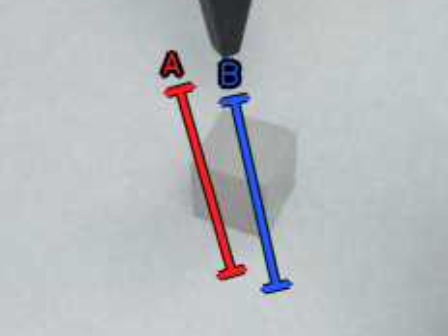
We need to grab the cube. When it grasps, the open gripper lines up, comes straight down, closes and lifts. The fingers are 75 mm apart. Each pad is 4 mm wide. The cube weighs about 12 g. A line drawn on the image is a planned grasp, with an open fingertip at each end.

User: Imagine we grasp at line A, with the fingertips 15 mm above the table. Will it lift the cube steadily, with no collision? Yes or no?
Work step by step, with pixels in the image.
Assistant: Open fingertips: [179, 89] and [231, 272]
Way in: clear.
The fingers overlap it by 9 mm from their tips.
They meet a corner or a slope.
That's too steep for friction to hold.
Answer: No
